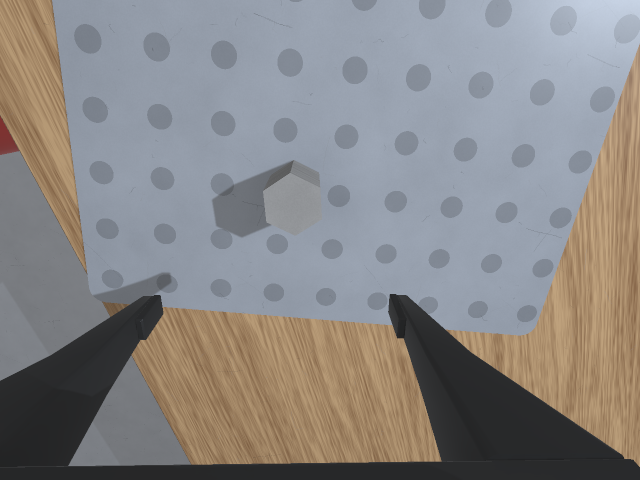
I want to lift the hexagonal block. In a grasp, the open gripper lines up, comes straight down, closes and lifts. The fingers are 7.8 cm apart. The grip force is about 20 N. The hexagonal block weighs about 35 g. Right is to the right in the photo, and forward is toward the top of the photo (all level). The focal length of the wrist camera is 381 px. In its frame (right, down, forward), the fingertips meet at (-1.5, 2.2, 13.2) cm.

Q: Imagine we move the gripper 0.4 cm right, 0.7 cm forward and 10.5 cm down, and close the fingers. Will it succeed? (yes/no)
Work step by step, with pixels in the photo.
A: Open fingertips: (232, 201) and (363, 201)
Their height above the table: 3.3 cm
Way in: clear.
The fingers overlap it by 1.0 cm from their tips.
Width at the pads: 3.2 cm
Once gripped, the pads press on it head-on.
Weight: about 35 g
Center of mass: (294, 195), 0.1 cm horizontally from the middle of where it's gripped
The pads can hold that.
Answer: yes
